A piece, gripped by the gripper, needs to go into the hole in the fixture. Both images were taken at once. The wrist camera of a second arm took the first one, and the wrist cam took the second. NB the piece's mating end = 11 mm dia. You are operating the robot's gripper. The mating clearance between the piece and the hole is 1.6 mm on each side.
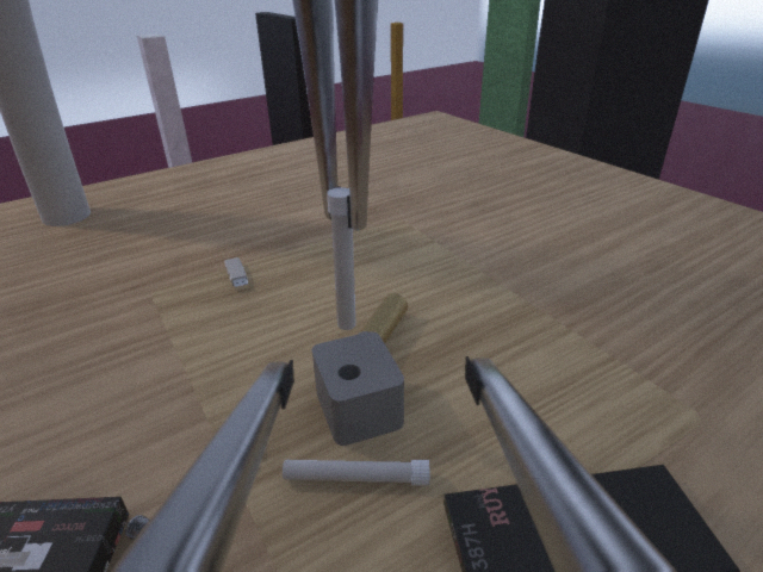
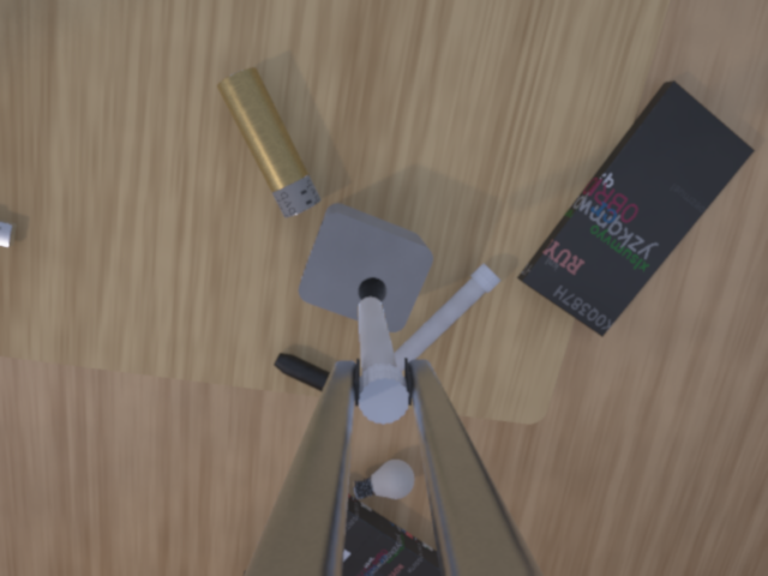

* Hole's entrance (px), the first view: (349, 372)
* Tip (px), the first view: (346, 325)
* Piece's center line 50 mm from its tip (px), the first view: (343, 250)
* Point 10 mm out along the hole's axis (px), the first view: (348, 359)
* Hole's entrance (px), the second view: (372, 291)
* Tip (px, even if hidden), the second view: (370, 308)
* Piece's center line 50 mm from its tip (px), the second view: (377, 354)
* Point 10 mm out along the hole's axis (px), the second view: (373, 297)
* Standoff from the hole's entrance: 33.6 mm
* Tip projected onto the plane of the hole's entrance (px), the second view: (367, 287)
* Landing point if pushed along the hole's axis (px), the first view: (349, 368)
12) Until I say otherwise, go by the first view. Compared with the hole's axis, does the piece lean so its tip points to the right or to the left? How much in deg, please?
Left, 1°
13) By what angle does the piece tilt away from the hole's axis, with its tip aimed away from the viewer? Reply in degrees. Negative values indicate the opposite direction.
-1
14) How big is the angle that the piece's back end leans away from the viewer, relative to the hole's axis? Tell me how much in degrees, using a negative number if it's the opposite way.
+1
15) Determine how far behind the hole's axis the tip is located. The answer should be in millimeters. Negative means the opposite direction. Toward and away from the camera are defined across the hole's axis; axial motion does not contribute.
+3.5
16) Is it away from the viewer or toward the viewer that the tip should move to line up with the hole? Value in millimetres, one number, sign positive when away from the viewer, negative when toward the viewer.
-3.5
